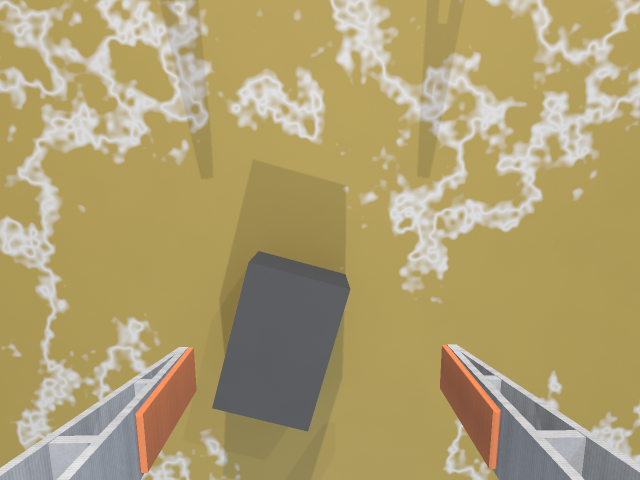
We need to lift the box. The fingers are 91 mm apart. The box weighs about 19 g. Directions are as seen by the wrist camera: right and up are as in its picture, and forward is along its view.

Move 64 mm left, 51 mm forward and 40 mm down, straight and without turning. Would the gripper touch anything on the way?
Yes

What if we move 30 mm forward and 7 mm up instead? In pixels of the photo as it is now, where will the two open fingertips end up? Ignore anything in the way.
[218, 328] and [417, 326]

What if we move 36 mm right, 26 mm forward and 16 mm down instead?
[296, 383] and [500, 381]

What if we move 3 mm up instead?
[195, 360] and [440, 358]

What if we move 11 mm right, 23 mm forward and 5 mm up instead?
[239, 337] and [447, 335]

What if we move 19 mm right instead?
[245, 368] and [490, 366]
